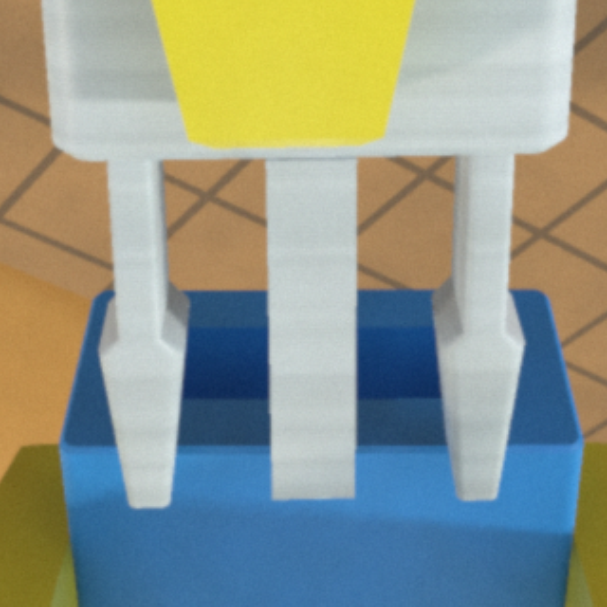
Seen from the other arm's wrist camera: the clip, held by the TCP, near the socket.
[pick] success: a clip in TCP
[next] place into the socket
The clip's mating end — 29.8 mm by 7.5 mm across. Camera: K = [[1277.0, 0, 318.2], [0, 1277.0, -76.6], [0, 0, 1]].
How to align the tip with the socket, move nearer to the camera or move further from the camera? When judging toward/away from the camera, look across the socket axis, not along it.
Further

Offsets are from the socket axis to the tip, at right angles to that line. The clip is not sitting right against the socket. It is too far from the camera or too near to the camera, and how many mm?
Too near to the camera, by 11.8 mm.

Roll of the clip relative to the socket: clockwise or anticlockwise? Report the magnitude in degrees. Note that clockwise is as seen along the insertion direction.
1.5 deg anticlockwise

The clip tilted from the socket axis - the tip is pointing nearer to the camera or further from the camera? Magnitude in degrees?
5.5 deg nearer

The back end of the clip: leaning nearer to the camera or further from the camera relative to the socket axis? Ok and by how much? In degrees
5.5 deg further

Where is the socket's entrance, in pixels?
(320, 361)

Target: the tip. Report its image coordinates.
(312, 466)

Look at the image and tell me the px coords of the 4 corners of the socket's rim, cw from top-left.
(144, 327), (496, 326), (510, 398), (132, 399)

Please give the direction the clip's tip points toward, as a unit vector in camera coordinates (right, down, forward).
[0.00, 0.95, 0.32]

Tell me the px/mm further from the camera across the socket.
8.6

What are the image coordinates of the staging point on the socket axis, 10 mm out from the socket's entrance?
(320, 266)

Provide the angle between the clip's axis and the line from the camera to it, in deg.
48.1

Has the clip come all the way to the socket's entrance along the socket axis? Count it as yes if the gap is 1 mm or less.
Yes

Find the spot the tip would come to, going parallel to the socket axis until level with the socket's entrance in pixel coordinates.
(312, 475)
